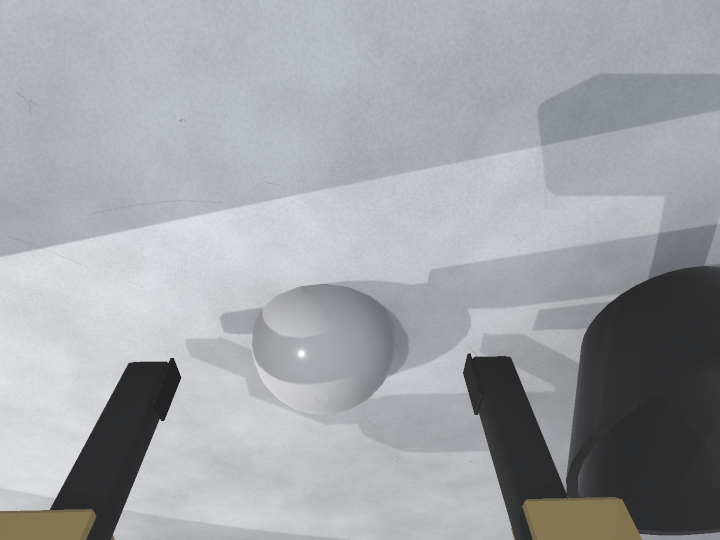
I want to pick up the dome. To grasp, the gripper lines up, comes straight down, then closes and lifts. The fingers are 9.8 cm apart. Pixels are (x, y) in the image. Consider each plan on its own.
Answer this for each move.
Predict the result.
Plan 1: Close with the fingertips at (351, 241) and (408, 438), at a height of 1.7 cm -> It slips out as the fingers close.
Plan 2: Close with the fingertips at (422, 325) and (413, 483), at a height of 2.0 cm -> The fingers miss it, and close on air.
